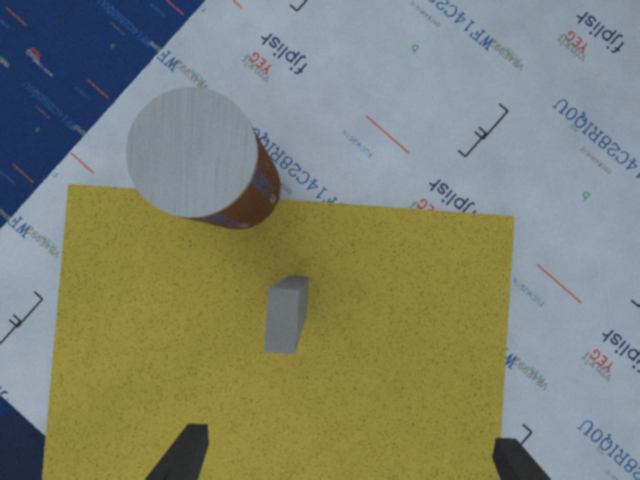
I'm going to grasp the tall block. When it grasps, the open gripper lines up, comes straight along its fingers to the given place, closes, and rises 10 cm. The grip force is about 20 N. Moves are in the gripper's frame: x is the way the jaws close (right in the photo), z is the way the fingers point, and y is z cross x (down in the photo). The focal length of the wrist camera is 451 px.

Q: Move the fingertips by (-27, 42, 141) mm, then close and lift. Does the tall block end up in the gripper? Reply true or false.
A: true

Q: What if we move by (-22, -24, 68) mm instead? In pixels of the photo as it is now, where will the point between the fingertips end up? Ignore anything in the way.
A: (283, 234)

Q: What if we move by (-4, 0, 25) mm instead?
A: (333, 372)

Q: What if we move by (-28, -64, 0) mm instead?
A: (207, 137)

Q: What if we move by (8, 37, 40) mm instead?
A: (365, 443)

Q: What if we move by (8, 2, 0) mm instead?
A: (387, 450)

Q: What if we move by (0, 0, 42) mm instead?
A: (345, 340)

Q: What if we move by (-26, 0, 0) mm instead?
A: (229, 435)
